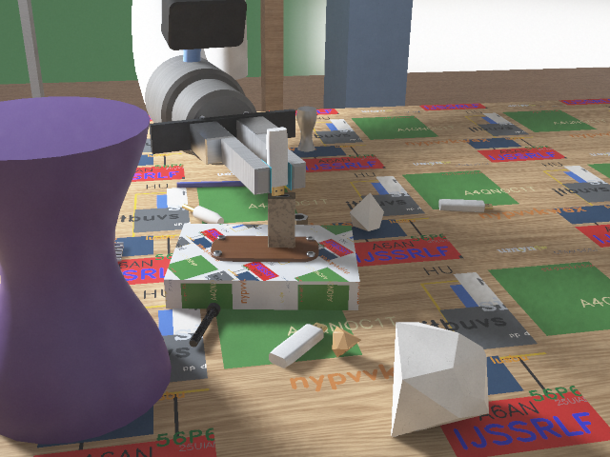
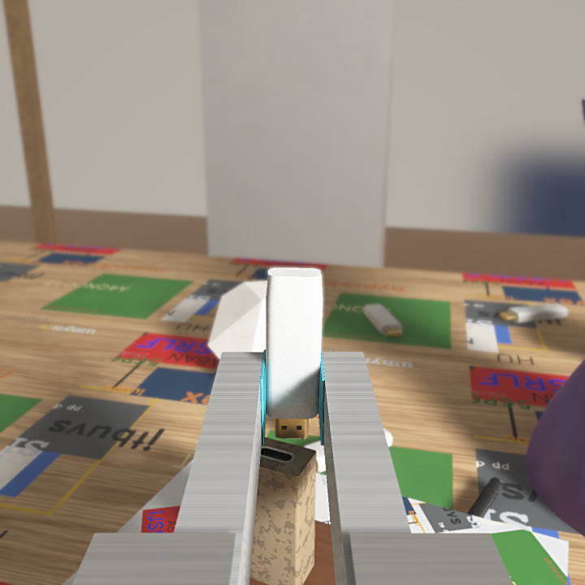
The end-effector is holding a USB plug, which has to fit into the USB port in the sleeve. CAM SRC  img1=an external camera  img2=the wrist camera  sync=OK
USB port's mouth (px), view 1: [281, 195]
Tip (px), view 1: [278, 195]
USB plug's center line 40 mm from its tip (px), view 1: [276, 133]
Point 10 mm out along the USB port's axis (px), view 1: [281, 181]
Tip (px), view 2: [291, 436]
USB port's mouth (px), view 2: [274, 454]
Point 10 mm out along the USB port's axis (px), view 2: [274, 418]
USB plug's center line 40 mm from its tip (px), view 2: [294, 284]
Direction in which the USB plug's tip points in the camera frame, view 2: [-0.02, 0.94, 0.35]
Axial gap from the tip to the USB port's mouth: 2.5 mm
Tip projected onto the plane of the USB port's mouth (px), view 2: [291, 445]
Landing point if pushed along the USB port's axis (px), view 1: [278, 198]
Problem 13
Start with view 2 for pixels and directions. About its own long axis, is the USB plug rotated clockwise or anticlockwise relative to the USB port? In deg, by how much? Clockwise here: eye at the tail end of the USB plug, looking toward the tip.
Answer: Anticlockwise, 24.4 degrees
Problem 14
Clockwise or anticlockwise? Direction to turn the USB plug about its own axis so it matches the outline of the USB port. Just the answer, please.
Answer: Clockwise
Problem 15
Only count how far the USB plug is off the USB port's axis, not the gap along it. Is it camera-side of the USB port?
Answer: No.
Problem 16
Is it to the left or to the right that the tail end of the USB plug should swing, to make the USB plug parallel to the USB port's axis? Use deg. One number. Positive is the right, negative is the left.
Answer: -0.7
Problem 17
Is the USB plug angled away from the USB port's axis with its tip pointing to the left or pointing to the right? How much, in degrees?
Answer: Left, 0.7 degrees
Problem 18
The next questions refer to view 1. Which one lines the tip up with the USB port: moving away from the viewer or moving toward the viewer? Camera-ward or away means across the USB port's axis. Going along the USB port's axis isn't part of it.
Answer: Away
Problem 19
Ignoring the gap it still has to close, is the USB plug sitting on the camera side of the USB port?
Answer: Yes
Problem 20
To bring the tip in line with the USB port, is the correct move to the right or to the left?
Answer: Right
